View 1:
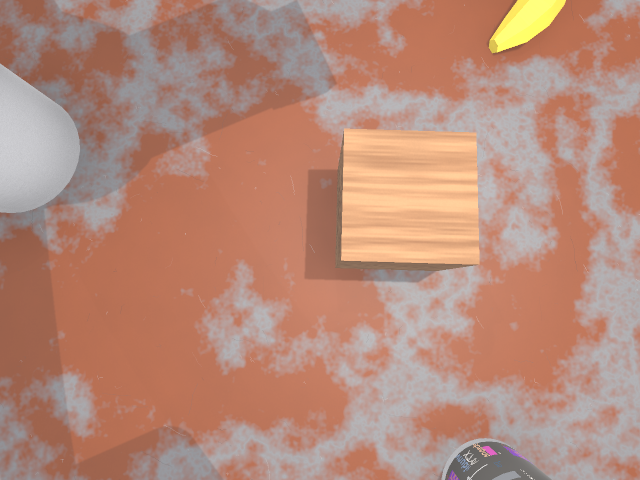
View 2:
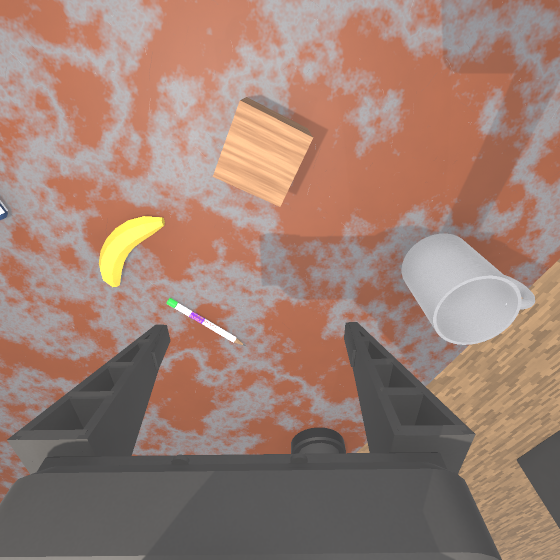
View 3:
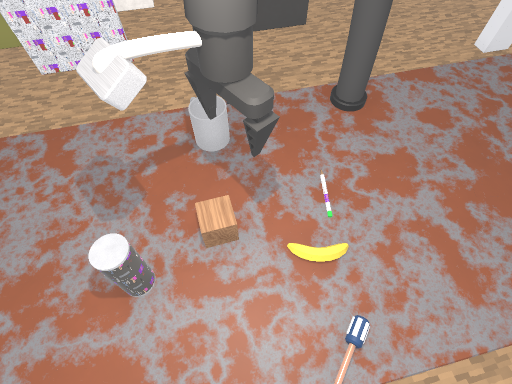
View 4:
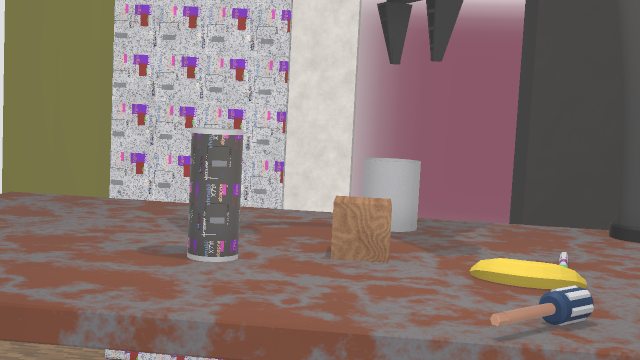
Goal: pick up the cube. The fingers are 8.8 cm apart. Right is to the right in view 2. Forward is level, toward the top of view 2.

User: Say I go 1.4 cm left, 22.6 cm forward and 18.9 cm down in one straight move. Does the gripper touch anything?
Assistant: Yes.
